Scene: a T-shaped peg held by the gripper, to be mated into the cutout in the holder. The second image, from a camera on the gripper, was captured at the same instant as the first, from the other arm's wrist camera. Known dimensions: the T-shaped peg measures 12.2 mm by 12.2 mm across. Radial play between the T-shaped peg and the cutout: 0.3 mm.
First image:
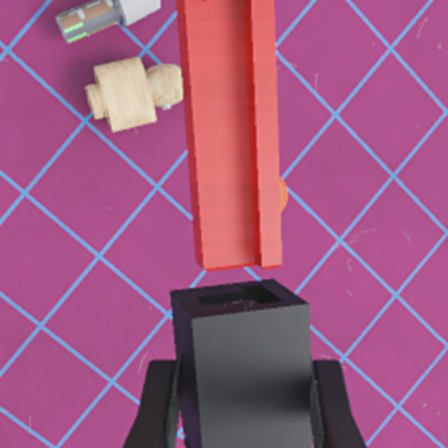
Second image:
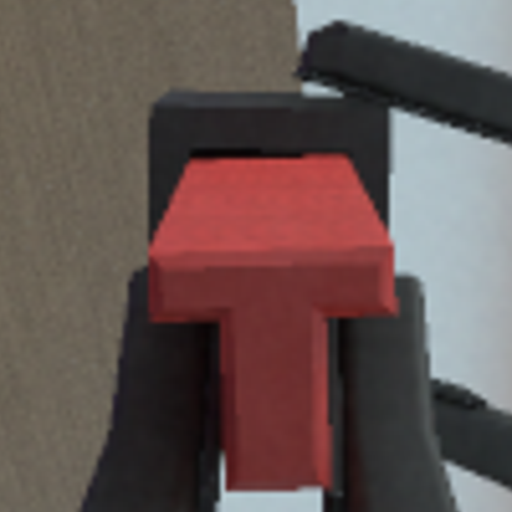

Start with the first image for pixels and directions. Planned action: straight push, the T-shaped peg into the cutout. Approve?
No. Twist the T-shaped peg 3° clockwise, as seen from its rear end. Then push it straight in.
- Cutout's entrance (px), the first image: (236, 296)
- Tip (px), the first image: (234, 265)
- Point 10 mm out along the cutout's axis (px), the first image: (232, 238)
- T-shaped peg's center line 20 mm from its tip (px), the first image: (228, 140)
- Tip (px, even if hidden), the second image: (270, 235)
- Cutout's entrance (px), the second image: (268, 229)
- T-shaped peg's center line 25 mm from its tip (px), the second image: (271, 274)
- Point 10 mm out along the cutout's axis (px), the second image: (267, 242)
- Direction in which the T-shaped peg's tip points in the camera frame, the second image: [0.00, -0.16, 0.99]
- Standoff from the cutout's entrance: 5 mm
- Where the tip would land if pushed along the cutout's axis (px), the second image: (270, 228)
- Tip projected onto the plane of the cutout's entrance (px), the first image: (236, 296)
